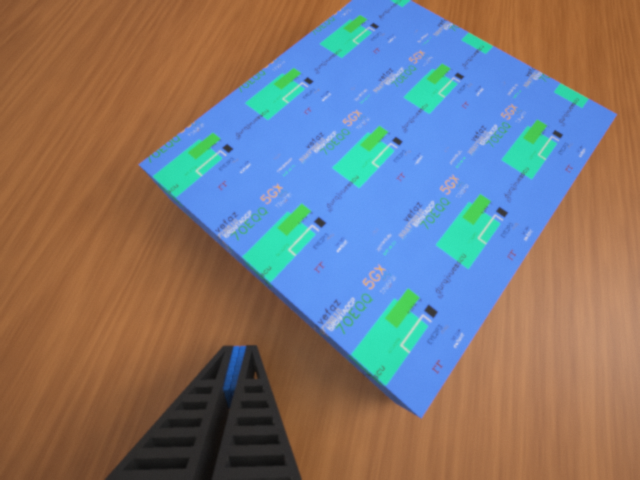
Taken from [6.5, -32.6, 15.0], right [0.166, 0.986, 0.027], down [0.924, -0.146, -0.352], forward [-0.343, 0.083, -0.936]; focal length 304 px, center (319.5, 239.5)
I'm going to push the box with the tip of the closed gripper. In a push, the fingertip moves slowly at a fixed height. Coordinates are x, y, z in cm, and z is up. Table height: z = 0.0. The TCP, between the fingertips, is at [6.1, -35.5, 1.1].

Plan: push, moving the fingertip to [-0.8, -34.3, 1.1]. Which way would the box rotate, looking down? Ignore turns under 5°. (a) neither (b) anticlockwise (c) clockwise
c

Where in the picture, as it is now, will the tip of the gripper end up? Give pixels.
[254, 208]

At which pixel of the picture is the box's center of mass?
[384, 159]

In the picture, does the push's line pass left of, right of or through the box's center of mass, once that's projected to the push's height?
Left of it

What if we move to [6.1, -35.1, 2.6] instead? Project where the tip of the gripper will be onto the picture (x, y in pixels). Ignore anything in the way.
[243, 354]

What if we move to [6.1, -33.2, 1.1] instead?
[295, 346]

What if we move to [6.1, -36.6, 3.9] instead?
[189, 364]

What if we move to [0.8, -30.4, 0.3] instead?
[335, 231]
